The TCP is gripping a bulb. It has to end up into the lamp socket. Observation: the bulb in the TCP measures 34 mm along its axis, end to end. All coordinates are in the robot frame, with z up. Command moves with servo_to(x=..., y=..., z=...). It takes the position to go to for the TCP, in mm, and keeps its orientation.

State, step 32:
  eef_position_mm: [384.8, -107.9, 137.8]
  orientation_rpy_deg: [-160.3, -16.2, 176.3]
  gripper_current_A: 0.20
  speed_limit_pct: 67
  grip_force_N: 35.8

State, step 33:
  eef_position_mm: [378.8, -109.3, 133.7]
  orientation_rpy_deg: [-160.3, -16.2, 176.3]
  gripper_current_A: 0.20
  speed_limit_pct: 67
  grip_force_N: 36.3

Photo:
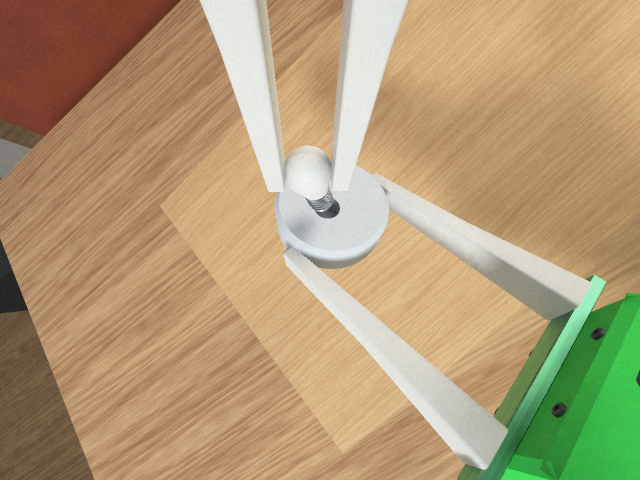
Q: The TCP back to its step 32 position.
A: servo_to(x=384.8, y=-107.9, z=137.8)
